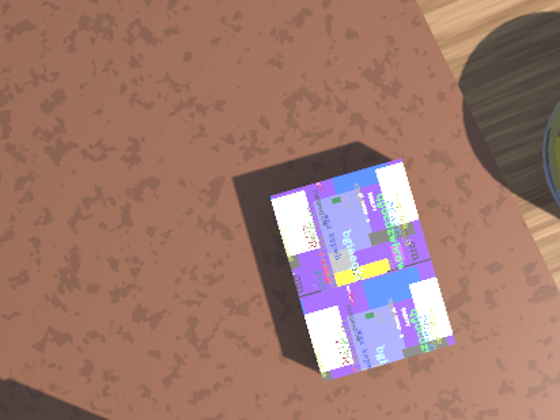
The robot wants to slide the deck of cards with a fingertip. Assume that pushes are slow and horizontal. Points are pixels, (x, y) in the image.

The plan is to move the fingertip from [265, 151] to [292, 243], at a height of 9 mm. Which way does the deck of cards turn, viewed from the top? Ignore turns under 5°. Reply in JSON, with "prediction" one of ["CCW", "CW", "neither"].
{"prediction": "CCW"}
